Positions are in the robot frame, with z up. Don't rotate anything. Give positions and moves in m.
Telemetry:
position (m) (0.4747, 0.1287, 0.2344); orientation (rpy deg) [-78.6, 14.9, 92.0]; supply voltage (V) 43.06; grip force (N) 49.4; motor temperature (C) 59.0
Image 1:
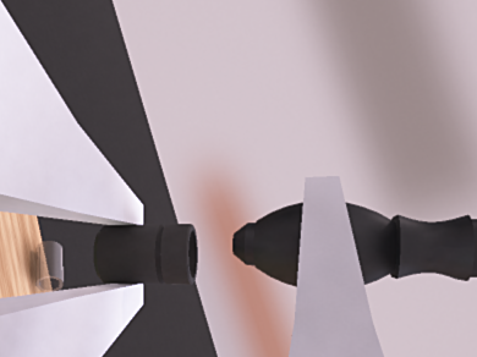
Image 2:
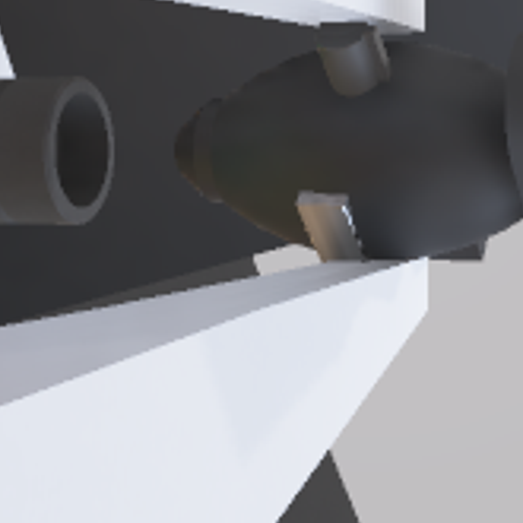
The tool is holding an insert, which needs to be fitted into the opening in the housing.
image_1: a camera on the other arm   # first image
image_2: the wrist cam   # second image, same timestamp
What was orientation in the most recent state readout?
[-78.6, 14.9, 92.0]
